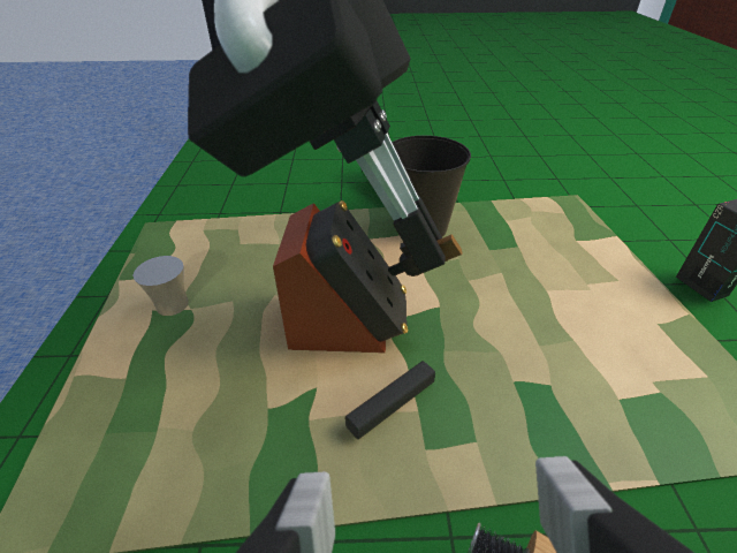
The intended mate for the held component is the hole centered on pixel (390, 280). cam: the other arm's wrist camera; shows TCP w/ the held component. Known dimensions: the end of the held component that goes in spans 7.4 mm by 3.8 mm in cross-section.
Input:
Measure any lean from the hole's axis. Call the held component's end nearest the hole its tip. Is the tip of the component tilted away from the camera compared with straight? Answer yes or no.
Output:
yes
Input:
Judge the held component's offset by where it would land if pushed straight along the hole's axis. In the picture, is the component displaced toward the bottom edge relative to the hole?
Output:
No
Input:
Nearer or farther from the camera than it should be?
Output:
nearer
